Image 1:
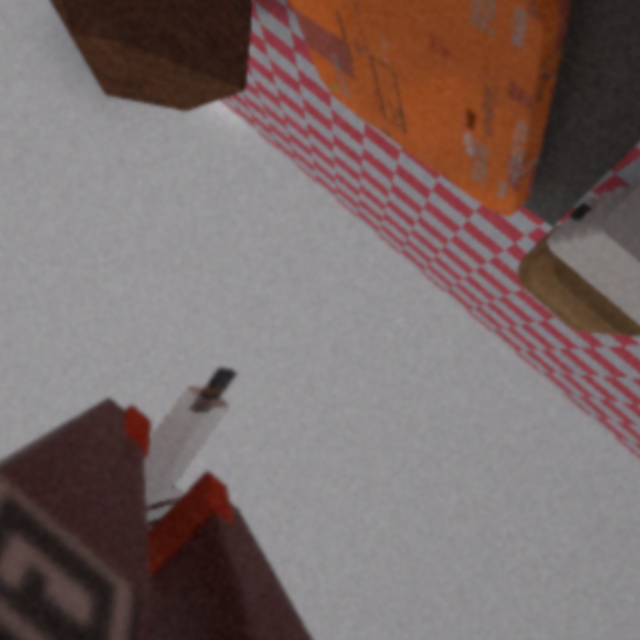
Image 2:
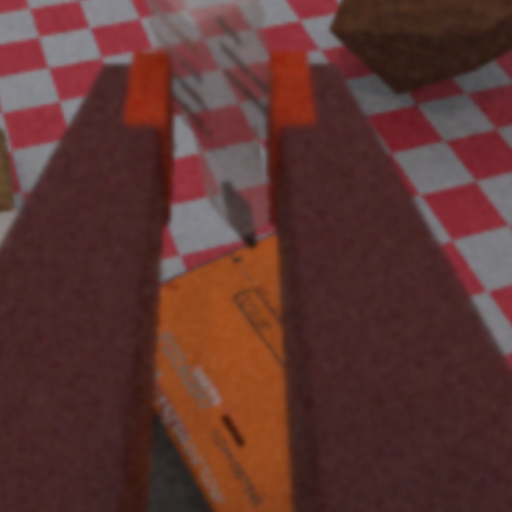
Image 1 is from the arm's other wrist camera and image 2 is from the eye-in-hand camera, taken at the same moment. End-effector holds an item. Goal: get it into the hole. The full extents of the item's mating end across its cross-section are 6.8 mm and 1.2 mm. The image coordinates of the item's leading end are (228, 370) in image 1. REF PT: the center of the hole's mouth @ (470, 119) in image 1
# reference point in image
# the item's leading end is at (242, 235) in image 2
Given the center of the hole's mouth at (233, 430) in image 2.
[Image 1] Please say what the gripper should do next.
Tilt the item's rear end 8° to the left and 4° toward the viewer, pivoting on its leading end. Then guide it straight in.
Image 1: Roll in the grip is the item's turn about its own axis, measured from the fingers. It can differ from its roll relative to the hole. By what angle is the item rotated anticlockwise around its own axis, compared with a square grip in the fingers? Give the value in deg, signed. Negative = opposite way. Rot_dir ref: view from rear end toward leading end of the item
29
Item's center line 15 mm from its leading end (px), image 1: (178, 439)
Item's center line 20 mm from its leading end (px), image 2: (225, 137)
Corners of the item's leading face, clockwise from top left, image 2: (228, 223), (234, 220), (257, 247), (250, 251)
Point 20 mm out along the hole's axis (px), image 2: (236, 370)
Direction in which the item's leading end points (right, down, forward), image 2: [0.13, 0.78, 0.61]
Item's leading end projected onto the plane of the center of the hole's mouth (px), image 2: (233, 430)
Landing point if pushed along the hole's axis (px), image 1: (470, 119)
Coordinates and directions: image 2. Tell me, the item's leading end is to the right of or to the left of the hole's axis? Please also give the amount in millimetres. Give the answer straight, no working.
0.0 mm
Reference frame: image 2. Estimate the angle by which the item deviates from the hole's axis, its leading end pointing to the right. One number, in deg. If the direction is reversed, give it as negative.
9
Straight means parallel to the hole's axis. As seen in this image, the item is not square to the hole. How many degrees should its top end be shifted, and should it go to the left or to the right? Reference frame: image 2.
9 degrees, to the right
